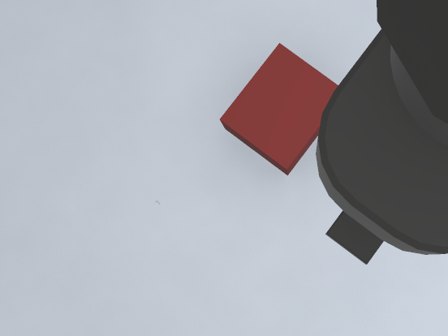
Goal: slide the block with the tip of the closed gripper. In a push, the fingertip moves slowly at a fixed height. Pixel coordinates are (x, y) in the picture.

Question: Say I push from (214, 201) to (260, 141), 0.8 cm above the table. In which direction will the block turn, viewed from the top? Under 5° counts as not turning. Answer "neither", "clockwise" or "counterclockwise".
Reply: neither
